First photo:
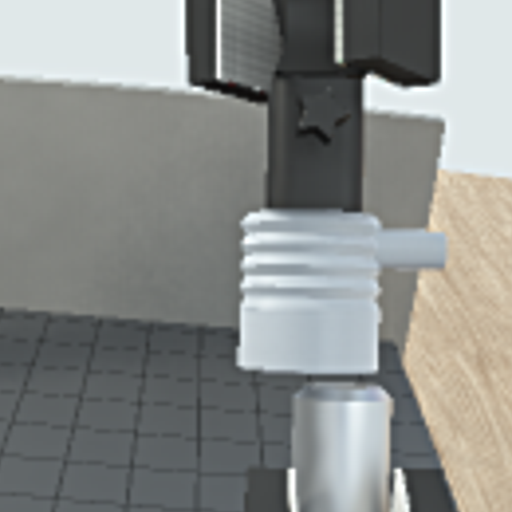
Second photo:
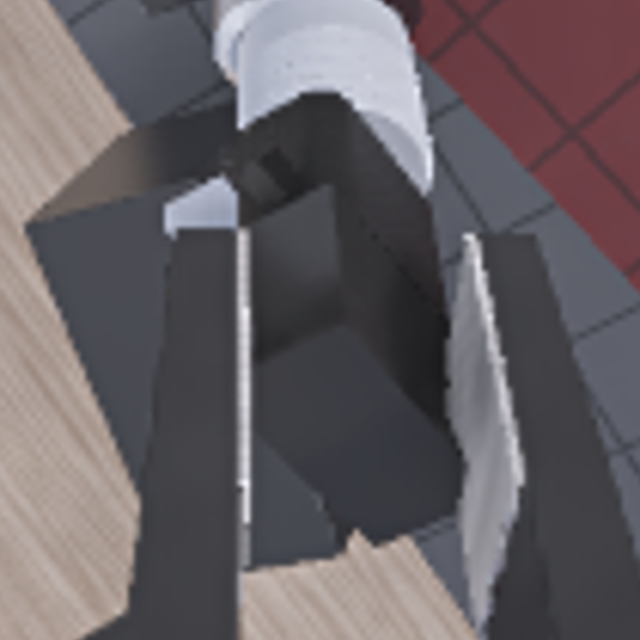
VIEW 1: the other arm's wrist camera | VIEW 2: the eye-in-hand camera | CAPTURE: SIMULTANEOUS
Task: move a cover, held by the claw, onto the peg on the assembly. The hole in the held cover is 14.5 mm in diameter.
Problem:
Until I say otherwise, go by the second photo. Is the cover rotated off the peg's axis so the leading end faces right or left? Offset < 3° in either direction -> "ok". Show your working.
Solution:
Leading end at (323, 59)
50 mm back along its center line: (356, 397)
If it were straight, that would be at (356, 390)
The difference has a component of 0.6 px left
At about 11.99 px/mm, that's 0.6 / 11.99 = 0.1 mm
Its back end leans asin(0.1 / 50) = 0° that way
Final answer: ok
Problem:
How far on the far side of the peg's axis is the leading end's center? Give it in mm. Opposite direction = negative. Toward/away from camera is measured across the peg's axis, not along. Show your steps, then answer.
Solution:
The second photo: leading end at (323, 59), peg at (276, 53)
The first photo: leading end at (308, 369), peg at (342, 385)
Let g be the gap along the axis, d the offset away from the second photo's camera, and s the offset to the right in the second photo
s ≈ 5.2 mm
In the second photo it looks 0.9 mm out along the axis: 0.54 g + 0.84 d - 0.02 s = 0.9
In the first photo it looks 2.2 mm out along the axis: 1.0 g + 0.08 d + 0.03 s = 2.2
Solving: g = 2.1 mm, d = -0.1 mm
Final answer: -0.1
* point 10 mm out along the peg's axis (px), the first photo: (343, 312)
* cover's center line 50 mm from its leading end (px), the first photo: (314, 17)
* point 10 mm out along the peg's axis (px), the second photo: (278, 105)
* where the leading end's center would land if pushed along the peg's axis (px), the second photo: (322, 49)
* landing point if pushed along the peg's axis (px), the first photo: (307, 383)
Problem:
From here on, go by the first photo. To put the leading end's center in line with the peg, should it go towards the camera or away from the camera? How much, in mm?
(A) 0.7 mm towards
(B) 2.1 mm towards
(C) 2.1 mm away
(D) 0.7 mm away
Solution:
B
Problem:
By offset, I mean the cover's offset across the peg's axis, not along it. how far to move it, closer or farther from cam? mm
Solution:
closer, 2.1 mm
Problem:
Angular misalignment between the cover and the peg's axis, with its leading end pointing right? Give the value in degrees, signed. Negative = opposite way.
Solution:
0
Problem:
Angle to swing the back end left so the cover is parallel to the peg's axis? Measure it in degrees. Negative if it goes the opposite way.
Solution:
0
